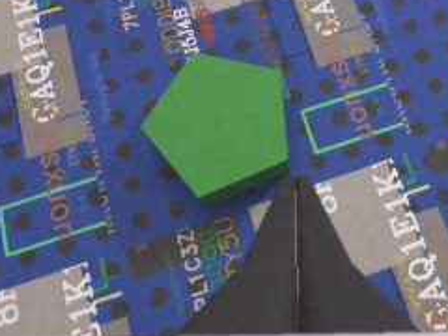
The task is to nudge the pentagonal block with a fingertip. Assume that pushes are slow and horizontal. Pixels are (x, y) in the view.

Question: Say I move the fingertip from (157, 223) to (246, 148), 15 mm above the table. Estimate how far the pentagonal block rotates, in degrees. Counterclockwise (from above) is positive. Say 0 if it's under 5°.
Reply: 31
